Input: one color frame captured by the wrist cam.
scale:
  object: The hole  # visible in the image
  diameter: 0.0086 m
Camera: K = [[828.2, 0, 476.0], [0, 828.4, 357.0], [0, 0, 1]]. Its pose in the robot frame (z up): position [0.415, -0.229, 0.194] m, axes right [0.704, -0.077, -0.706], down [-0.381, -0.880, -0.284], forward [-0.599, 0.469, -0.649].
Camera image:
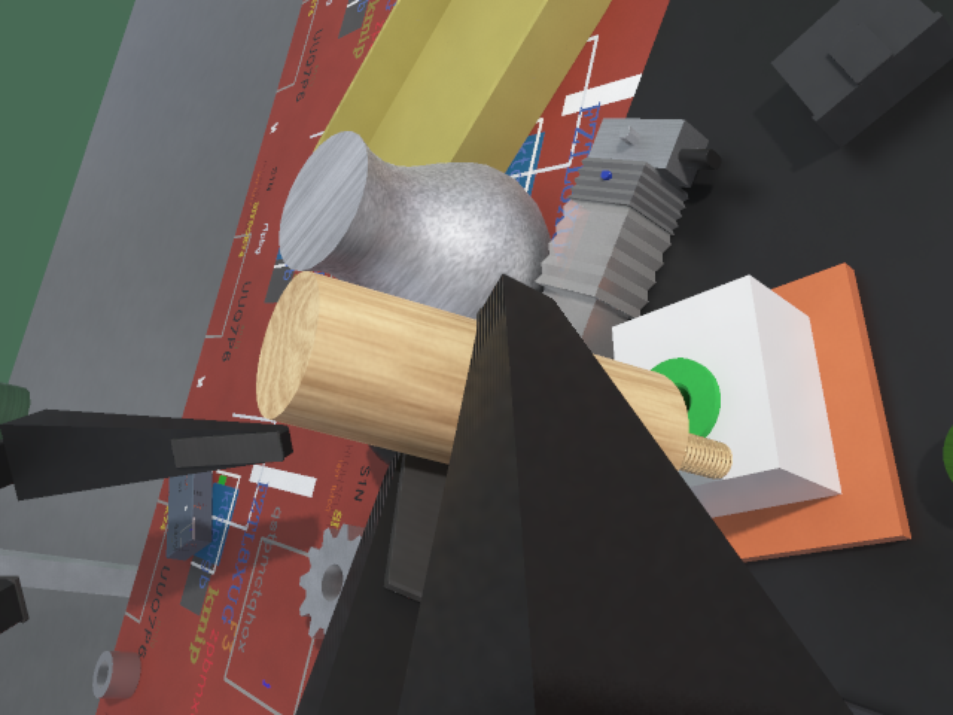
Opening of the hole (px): [672, 403]
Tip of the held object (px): [718, 460]
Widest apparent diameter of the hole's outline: 38 px
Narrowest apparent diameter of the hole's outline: 31 px
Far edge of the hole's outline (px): [657, 397]
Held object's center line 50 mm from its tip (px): [527, 409]
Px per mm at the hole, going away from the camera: 3.7
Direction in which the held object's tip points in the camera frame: [0.82, 0.25, 0.52]
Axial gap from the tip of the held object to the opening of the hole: 3 mm
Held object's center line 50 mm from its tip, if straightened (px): [564, 400]
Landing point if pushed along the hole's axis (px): [726, 464]
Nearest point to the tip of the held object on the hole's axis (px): [663, 399]
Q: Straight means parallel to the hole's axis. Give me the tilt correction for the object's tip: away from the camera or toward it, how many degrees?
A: Away from the camera, 9°
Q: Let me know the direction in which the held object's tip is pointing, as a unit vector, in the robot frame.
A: [0.18, -0.04, -0.98]
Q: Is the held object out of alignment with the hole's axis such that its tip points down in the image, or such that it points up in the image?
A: Up
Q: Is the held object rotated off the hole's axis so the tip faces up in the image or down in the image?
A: Up
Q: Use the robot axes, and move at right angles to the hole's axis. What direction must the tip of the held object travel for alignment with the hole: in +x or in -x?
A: -x
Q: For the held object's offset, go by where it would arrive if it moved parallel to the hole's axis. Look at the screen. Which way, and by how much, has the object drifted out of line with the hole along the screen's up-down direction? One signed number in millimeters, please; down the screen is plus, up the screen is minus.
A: +8 mm
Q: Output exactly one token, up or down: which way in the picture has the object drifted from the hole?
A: down
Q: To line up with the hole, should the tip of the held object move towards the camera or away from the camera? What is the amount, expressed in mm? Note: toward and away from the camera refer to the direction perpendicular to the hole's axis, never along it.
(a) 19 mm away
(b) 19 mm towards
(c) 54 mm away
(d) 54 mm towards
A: a
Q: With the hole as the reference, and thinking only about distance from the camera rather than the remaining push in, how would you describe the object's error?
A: Closer to the camera than the target
